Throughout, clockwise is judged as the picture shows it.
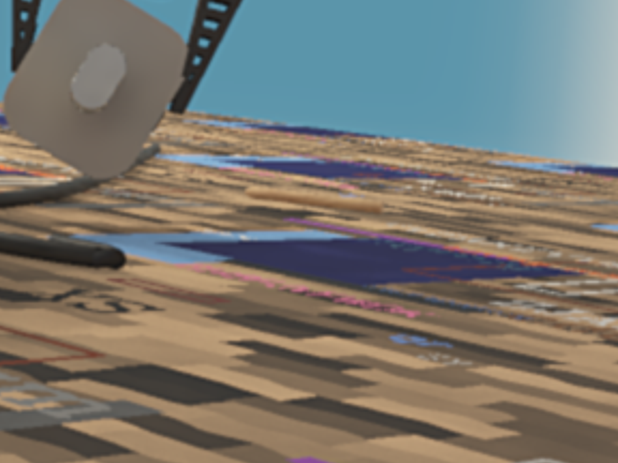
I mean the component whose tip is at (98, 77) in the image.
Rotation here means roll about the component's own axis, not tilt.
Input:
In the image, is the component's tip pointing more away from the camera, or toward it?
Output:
toward
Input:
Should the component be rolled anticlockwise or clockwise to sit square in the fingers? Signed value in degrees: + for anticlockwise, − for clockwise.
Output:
17
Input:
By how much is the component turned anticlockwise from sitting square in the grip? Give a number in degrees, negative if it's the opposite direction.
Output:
-17
